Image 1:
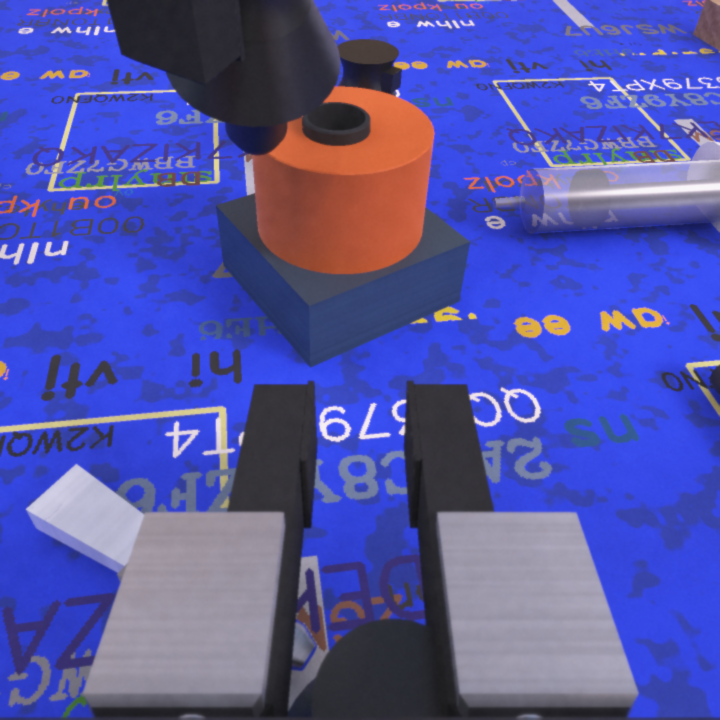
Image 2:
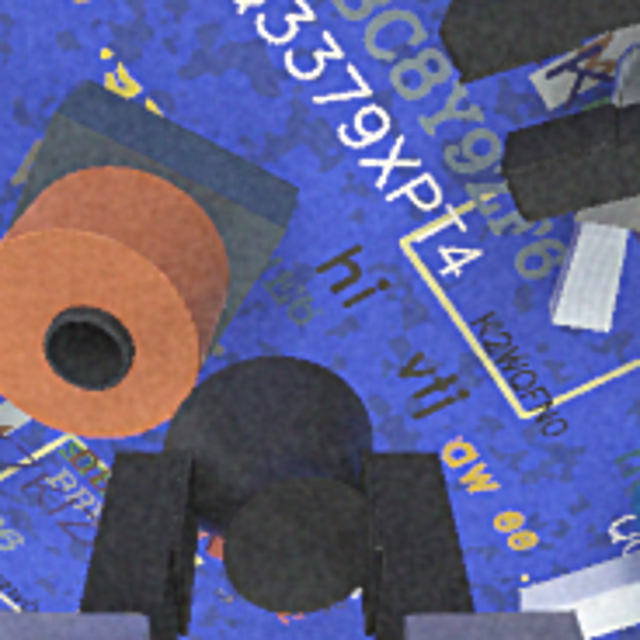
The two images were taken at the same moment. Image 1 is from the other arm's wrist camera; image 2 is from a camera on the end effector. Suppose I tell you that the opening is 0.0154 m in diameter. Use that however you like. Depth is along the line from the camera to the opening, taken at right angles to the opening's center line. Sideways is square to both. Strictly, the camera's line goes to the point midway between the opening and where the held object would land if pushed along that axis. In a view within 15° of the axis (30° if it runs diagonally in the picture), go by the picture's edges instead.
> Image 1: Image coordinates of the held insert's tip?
(256, 137)
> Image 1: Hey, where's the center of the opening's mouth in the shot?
(336, 116)
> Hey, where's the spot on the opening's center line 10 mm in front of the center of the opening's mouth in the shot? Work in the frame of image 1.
(337, 78)
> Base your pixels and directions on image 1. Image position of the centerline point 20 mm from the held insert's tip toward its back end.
(253, 67)
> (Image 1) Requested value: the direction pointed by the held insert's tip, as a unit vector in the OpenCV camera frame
[-0.11, 0.38, 0.92]
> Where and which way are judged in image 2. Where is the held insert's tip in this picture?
(249, 400)
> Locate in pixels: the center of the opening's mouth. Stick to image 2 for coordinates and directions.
(85, 354)
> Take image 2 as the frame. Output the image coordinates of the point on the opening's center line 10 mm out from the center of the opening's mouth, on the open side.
(69, 384)
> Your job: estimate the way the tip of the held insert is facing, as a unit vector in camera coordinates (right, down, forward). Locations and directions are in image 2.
[-0.17, -0.41, 0.90]
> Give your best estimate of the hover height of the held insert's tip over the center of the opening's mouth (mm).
8
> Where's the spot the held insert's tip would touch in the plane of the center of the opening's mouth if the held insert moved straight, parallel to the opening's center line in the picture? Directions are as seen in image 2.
(257, 374)
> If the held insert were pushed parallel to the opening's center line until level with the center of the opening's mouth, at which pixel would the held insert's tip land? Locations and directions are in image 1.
(259, 171)
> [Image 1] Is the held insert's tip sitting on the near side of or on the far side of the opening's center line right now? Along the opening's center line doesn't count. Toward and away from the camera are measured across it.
near side
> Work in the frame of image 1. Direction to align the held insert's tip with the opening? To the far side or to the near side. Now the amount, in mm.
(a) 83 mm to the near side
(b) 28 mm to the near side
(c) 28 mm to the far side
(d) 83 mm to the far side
c
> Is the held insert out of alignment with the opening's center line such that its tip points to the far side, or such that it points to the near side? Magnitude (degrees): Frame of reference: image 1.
22° to the far side
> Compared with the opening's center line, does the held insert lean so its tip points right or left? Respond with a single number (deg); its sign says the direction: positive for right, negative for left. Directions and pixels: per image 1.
-2
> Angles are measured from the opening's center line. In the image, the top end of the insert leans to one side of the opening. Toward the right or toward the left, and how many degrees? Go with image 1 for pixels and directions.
Toward the right, 2°
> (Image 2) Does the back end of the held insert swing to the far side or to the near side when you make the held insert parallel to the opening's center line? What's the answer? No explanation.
far side
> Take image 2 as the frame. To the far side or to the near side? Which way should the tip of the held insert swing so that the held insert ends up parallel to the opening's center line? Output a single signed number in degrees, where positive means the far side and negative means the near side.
-20
